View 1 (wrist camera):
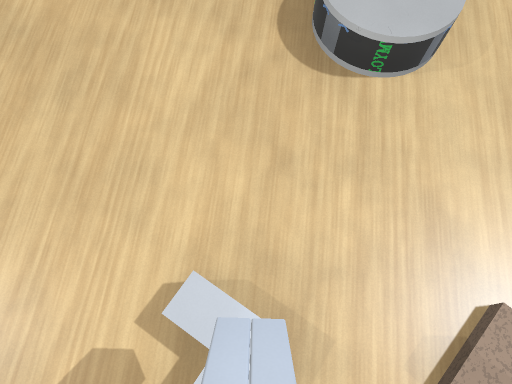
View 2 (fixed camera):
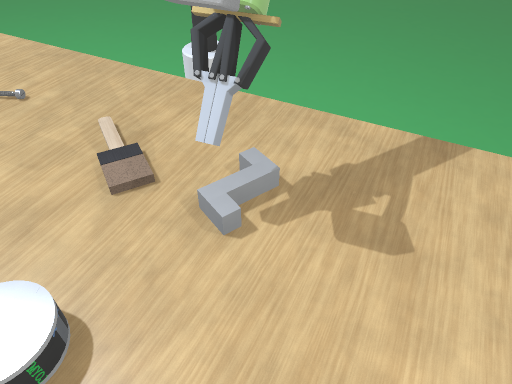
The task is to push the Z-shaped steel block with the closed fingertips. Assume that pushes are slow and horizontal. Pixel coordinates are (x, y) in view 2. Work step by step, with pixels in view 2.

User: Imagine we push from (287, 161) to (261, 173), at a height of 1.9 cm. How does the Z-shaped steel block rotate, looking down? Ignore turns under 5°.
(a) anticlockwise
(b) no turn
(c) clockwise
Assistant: Center of mass: (240, 187)
The line of the push goes through the center of mass.
That leaves almost no lever to turn it.
Answer: b
